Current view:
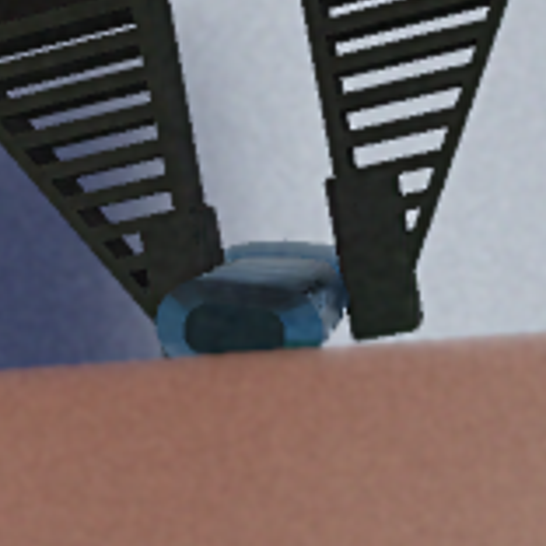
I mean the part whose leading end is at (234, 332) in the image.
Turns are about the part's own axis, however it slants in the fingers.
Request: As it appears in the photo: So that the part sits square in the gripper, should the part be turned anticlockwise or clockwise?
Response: anticlockwise
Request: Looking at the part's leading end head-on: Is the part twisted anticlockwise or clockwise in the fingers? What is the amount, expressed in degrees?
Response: clockwise, 19°
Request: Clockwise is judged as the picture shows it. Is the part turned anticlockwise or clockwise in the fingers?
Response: clockwise
